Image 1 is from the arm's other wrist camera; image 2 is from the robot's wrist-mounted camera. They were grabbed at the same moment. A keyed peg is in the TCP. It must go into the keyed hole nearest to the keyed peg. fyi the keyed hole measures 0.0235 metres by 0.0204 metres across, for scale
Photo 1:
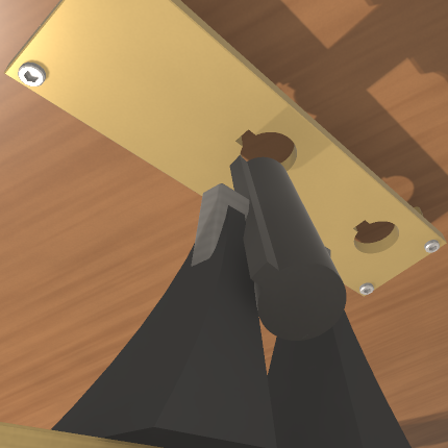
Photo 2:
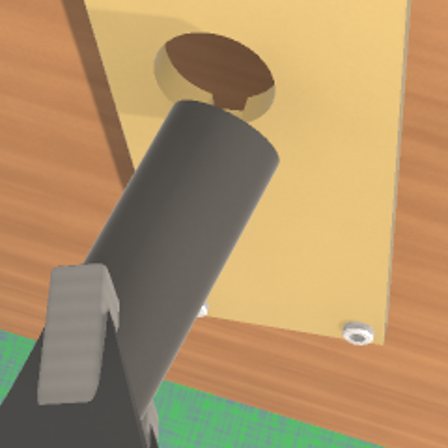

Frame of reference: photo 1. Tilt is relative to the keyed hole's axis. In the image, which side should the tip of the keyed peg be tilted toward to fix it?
Right
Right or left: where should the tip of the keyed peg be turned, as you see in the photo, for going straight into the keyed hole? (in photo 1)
right
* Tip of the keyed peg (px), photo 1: (261, 183)
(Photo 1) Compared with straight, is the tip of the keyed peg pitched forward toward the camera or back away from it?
The tip is pitched back away from the camera.
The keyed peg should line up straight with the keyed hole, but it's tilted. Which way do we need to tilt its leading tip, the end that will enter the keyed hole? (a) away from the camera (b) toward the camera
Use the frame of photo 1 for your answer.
b
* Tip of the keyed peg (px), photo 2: (225, 136)
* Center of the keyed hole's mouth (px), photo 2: (213, 81)
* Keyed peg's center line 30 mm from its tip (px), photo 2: (132, 303)
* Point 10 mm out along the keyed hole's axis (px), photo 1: (271, 173)
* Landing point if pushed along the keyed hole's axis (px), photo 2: (242, 85)
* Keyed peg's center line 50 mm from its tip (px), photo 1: (284, 249)
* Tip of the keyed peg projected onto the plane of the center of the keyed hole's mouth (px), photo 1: (258, 163)
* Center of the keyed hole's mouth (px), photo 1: (268, 155)
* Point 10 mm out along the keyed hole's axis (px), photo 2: (197, 126)
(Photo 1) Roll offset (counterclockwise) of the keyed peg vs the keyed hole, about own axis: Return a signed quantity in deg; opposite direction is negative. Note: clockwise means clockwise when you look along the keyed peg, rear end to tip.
0.2
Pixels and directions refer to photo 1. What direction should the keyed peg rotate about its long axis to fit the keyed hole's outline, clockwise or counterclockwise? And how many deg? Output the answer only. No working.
Clockwise, 0.2 degrees
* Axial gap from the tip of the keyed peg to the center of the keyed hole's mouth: 11.1 mm
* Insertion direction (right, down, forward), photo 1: [-0.18, -0.66, 0.73]
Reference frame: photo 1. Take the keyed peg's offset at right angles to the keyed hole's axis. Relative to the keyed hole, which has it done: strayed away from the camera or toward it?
away
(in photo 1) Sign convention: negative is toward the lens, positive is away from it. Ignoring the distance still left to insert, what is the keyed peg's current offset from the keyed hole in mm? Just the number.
2.7
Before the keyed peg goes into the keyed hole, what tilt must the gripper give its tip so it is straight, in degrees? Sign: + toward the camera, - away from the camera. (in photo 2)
-18.4°
